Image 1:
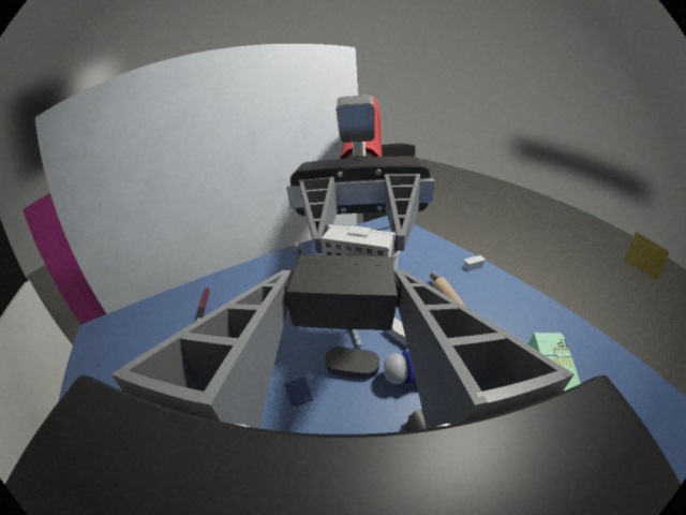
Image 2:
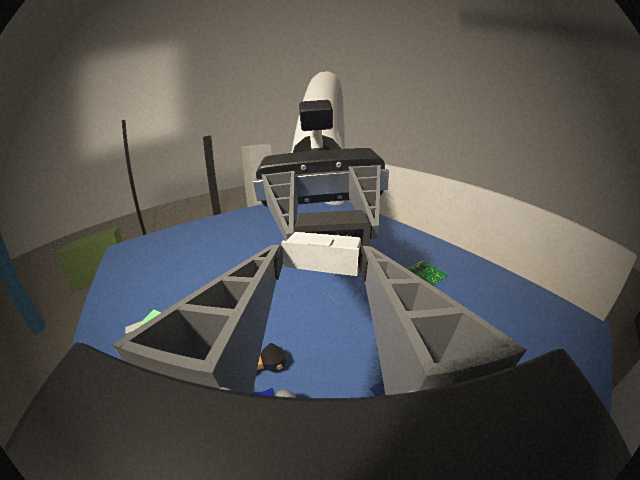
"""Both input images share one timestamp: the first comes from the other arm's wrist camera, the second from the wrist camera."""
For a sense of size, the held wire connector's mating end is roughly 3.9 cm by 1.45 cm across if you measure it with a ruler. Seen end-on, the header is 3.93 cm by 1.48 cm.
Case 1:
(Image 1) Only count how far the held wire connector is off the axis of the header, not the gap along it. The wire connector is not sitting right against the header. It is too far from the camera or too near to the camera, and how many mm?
Too near to the camera, by 3.7 mm.
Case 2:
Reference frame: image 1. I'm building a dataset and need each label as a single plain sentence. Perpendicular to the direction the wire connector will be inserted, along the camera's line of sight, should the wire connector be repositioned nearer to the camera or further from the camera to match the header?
It should be repositioned further from the camera.
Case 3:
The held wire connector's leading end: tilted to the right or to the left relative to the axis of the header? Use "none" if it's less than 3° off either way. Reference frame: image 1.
Left
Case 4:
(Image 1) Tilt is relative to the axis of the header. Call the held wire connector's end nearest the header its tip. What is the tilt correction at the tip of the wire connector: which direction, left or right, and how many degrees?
Right, 16°
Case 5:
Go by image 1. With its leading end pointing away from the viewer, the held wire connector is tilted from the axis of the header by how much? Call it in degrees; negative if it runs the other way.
1
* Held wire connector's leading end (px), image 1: (353, 253)
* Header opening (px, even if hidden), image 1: (344, 273)
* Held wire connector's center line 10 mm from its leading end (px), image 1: (358, 244)
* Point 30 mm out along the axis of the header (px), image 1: (347, 243)
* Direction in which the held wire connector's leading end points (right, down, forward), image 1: [-0.33, 0.55, -0.77]
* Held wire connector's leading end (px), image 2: (326, 246)
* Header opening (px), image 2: (333, 241)
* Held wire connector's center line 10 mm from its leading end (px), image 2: (321, 253)
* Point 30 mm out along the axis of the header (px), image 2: (335, 265)
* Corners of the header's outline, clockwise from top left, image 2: (300, 232), (364, 228), (363, 250), (303, 253)
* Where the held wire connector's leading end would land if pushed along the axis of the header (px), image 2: (326, 236)
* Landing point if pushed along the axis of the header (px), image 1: (352, 268)
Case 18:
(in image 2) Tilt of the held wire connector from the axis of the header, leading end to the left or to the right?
Right
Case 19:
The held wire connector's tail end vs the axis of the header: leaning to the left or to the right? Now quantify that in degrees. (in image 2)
16° left
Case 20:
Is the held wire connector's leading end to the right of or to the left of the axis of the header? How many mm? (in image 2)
4.1 mm left
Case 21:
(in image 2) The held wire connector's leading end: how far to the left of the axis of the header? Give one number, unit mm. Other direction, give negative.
4.1
